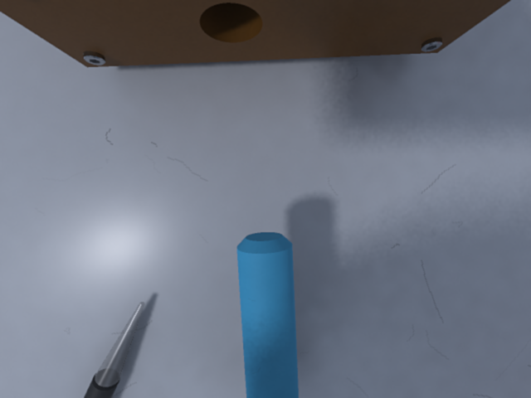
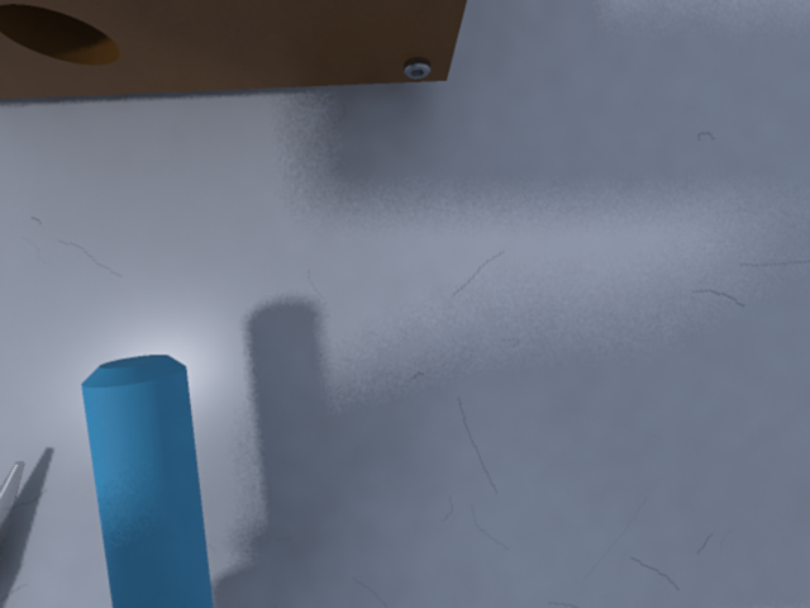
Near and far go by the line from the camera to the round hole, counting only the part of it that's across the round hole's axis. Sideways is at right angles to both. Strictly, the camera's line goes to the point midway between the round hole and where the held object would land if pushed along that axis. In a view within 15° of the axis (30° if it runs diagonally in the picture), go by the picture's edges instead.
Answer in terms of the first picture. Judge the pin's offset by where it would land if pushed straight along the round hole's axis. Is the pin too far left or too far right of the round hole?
right
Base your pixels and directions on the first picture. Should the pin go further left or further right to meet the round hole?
left
